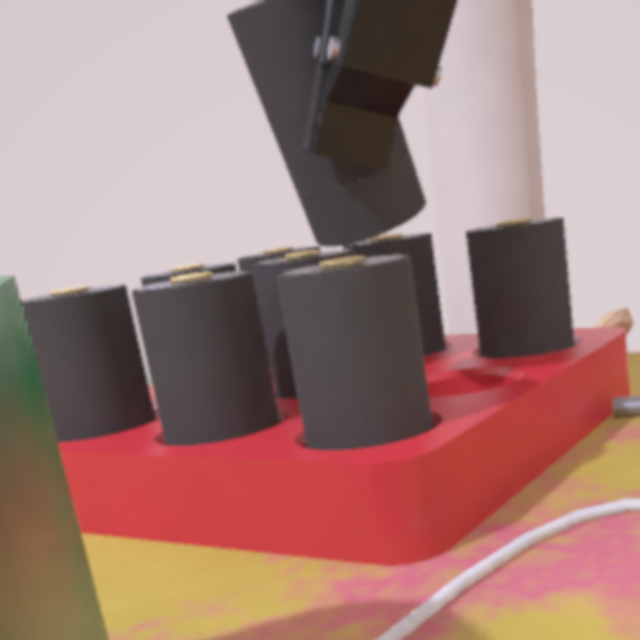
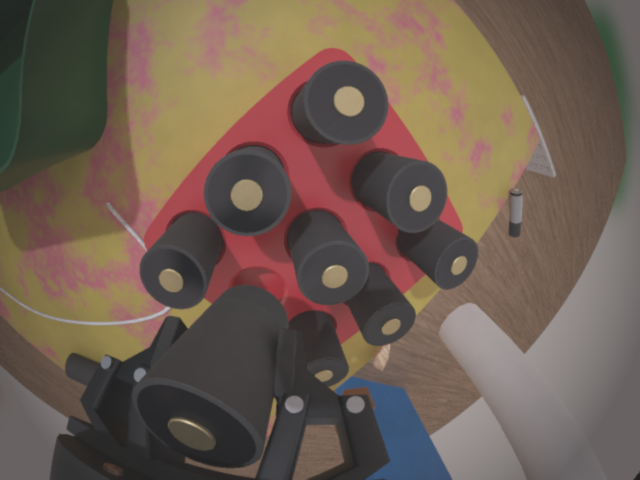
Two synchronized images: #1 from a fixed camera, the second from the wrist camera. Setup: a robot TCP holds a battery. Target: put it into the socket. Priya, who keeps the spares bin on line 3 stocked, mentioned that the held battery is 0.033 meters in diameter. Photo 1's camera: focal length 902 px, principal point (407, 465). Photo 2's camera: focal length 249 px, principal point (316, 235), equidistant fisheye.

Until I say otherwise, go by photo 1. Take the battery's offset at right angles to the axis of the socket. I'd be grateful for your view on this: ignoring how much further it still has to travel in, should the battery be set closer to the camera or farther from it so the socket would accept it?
farther
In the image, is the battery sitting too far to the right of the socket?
No
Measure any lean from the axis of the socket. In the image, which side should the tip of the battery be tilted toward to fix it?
Left
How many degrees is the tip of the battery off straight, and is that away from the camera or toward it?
14°, away from the camera
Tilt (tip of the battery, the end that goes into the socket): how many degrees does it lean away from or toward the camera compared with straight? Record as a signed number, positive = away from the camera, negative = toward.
14°
